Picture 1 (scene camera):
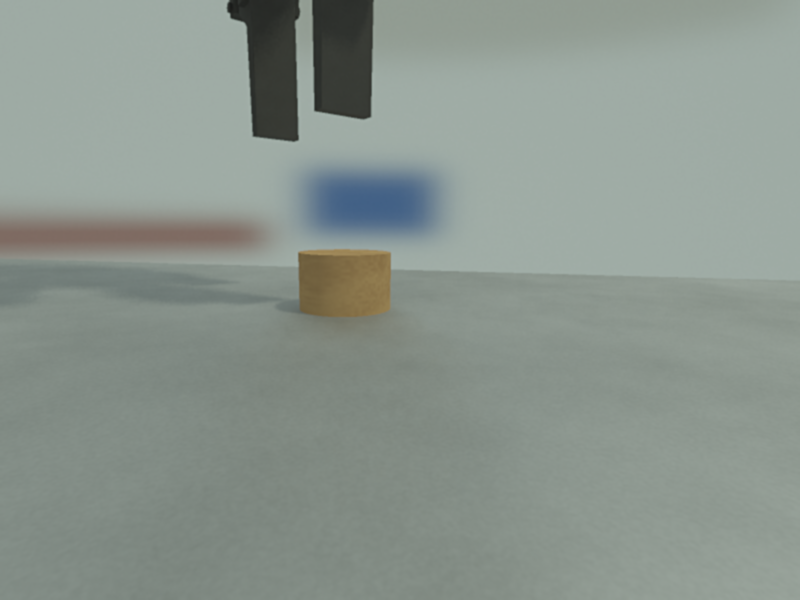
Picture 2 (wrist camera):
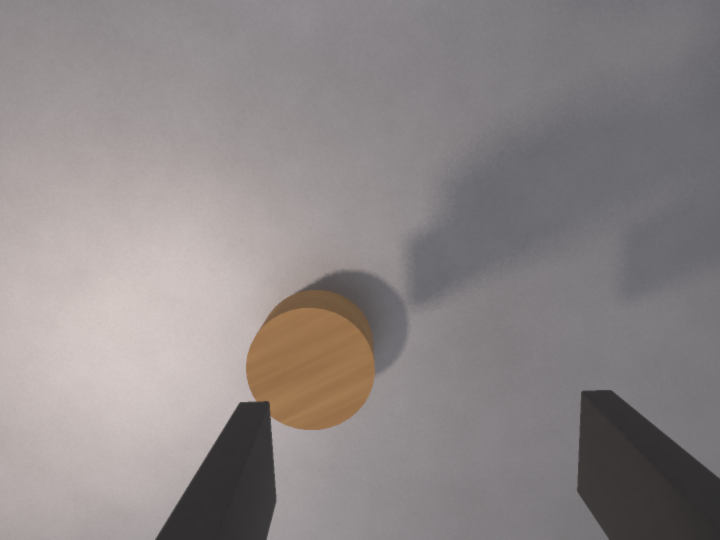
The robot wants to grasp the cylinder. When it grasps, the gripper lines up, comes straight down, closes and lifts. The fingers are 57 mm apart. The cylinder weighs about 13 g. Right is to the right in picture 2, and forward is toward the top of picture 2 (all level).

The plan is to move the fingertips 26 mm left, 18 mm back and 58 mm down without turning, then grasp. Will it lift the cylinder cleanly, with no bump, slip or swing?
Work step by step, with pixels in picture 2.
Open fingertips: (220, 407) and (411, 401)
Their height above the table: 14 mm
Way in: clear.
The fingers overlap it by 8 mm from their tips.
Width at the pads: 34 mm
Once gripped, the pads press on it about 10° from head-on.
Weight: about 13 g
Center of mass: (313, 356), 11 mm horizontally from the middle of where it's gripped
The pads can hold that.
Answer: Yes
